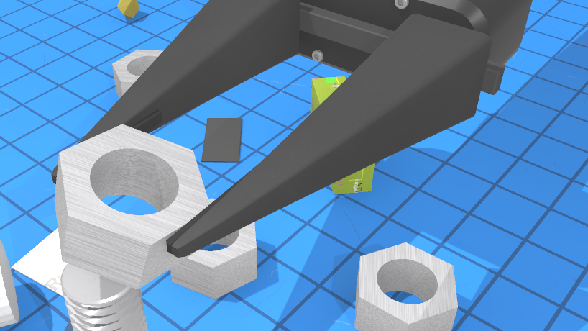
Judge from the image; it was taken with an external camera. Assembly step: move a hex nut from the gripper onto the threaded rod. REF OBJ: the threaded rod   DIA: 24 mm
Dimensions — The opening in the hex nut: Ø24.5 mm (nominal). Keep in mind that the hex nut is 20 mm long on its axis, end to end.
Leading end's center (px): [124, 226]
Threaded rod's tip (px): [98, 273]
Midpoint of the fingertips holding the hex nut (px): [110, 213]
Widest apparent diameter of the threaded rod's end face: 73 px
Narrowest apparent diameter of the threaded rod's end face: 51 px
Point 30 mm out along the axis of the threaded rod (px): [81, 199]
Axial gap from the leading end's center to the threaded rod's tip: 14.9 mm
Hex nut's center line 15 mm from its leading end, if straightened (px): [117, 187]
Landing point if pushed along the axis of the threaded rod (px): [131, 261]

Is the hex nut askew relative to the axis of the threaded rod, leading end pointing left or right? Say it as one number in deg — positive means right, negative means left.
-14

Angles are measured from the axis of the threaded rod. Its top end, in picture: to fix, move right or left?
left

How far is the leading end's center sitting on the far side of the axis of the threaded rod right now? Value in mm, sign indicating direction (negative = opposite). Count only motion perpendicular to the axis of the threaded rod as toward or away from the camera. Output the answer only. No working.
1.8

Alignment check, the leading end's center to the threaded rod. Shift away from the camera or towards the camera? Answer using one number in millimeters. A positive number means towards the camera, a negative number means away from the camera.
1.8

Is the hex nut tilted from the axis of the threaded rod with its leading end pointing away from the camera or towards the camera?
Away

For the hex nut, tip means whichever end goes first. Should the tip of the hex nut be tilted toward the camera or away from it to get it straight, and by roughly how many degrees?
Toward the camera, 11°

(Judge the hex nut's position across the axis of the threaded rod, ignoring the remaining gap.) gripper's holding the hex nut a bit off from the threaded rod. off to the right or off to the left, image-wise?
to the right

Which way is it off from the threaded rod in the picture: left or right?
Right
